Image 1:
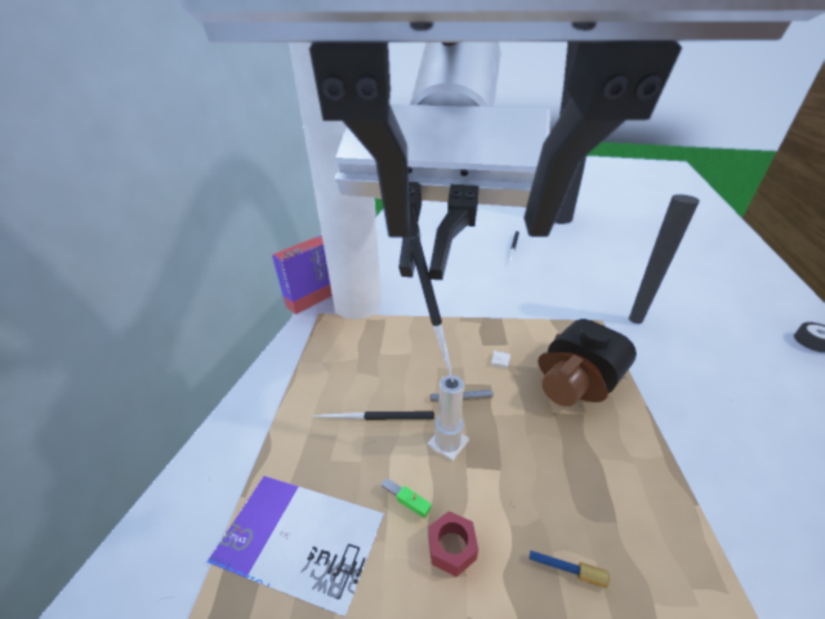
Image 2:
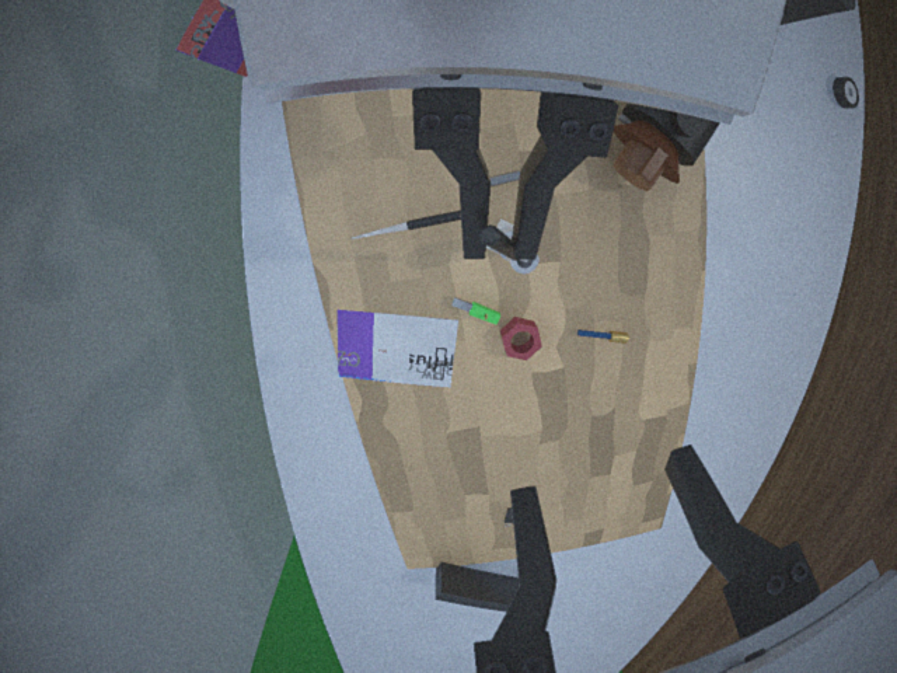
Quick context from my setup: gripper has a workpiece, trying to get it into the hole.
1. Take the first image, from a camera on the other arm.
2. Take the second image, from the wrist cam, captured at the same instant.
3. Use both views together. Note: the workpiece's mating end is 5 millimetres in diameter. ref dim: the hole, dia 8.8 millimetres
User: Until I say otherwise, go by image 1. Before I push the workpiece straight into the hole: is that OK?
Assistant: No. Tilt the workpiece's tail end 17 deg right and 19 deg closer to the camera, pivoting on its tip. Then slide it straight in.
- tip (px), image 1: (452, 381)
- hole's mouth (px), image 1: (451, 383)
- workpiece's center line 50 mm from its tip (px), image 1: (432, 306)
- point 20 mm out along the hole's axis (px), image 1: (453, 360)
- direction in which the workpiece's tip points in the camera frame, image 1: [0.26, 0.93, 0.27]
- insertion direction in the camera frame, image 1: [0.01, 0.80, 0.60]
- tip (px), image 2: (526, 260)
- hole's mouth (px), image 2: (524, 260)
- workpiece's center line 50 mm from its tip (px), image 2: (511, 250)
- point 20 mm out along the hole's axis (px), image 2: (532, 269)
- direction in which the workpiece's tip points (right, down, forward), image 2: [0.31, -0.09, 0.95]
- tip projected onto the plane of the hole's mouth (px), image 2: (525, 260)
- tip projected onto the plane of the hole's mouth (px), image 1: (452, 383)
